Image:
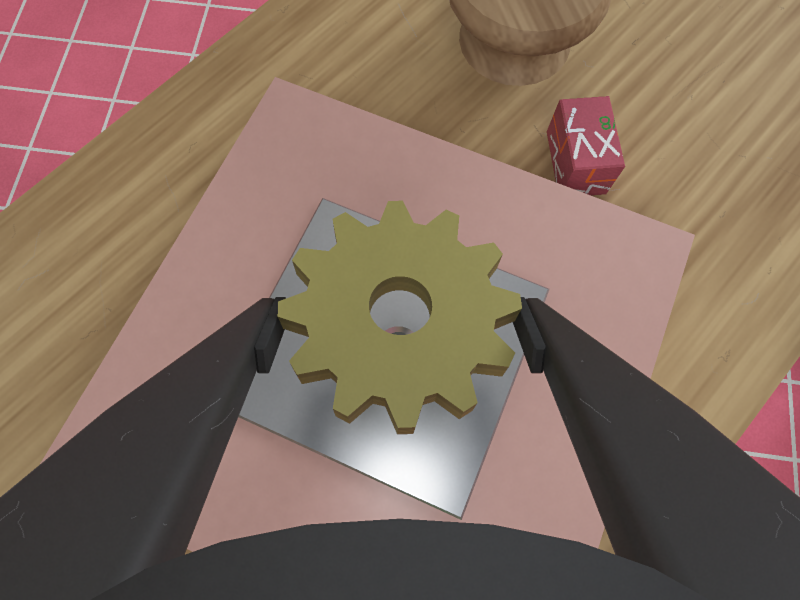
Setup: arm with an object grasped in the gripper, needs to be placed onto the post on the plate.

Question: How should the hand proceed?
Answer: Tilt the object's upper end 5° down in the image, pivoting on its bottom. Then push it straight on.
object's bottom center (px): (399, 317)
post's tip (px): (398, 345)
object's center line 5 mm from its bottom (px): (400, 309)
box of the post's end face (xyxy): [384, 331, 412, 359]
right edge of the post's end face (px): (412, 345)
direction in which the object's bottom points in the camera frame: [-0.03, 0.39, 0.92]
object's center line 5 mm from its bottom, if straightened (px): (399, 310)
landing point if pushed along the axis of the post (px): (399, 345)
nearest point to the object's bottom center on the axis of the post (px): (398, 317)
